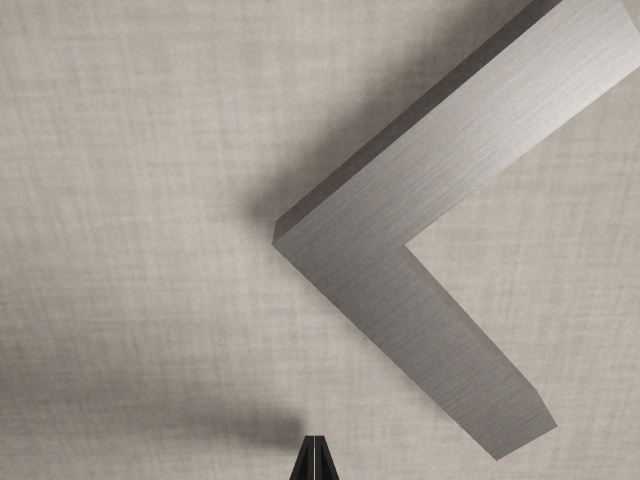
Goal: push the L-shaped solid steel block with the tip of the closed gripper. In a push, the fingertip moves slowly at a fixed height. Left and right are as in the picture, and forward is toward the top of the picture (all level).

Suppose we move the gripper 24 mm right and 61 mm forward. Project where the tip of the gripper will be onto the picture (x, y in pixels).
(416, 267)

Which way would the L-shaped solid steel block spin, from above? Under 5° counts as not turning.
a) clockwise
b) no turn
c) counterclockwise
b
